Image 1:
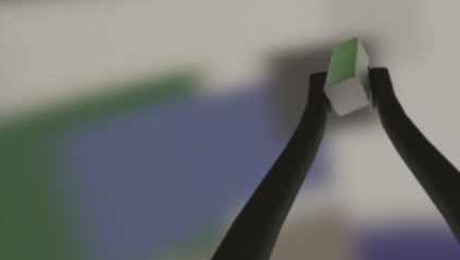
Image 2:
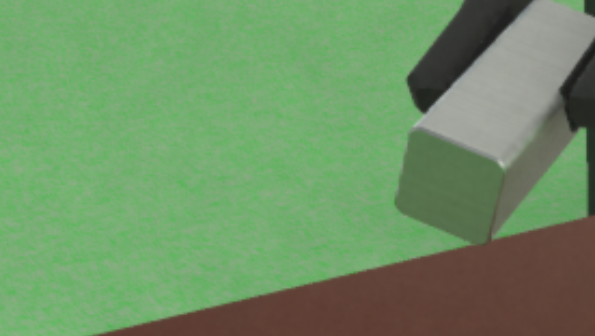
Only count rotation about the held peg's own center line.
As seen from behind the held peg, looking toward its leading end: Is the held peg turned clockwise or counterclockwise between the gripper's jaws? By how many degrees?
22° counterclockwise

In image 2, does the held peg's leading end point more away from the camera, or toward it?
Toward

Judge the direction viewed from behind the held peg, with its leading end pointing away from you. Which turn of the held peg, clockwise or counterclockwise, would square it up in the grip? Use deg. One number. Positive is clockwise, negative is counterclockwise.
22
